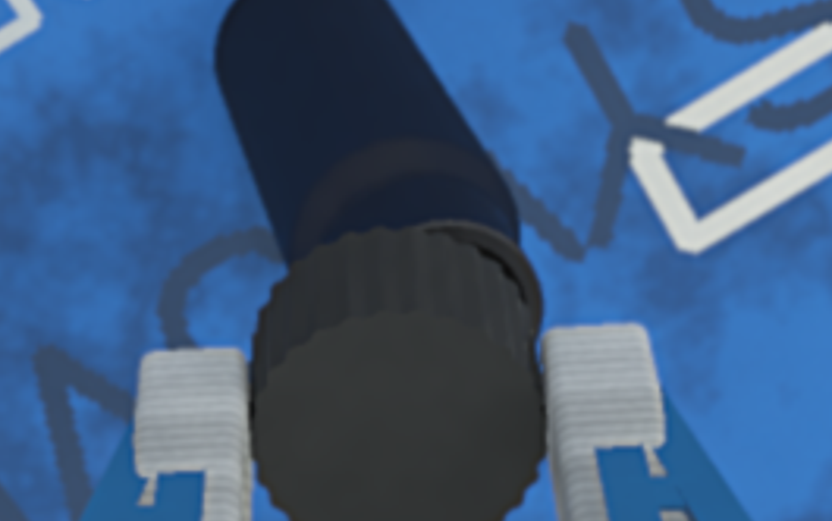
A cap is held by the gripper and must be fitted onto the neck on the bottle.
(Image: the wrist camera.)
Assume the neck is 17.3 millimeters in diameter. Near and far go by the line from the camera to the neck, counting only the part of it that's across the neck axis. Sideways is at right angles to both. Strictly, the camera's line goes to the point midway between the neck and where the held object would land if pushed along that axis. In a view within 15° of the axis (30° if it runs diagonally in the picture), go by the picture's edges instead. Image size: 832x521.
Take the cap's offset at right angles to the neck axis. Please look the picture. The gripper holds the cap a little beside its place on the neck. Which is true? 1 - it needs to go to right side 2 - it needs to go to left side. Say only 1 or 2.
1
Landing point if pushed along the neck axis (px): (382, 326)
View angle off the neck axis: 27°
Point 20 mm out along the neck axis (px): (497, 429)
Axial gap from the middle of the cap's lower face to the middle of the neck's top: 4.7 mm
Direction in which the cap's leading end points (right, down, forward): [0.00, -0.52, 0.86]
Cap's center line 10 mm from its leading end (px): (397, 420)
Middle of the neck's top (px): (442, 320)

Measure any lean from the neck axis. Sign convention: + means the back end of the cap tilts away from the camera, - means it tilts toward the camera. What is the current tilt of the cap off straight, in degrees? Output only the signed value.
+3

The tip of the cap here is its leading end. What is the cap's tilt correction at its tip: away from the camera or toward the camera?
The tip needs 3° away from the camera.

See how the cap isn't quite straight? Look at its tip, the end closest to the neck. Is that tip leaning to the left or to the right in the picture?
Right

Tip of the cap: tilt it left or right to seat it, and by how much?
Left by 11°
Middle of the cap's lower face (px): (393, 350)
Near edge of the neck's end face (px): (402, 233)
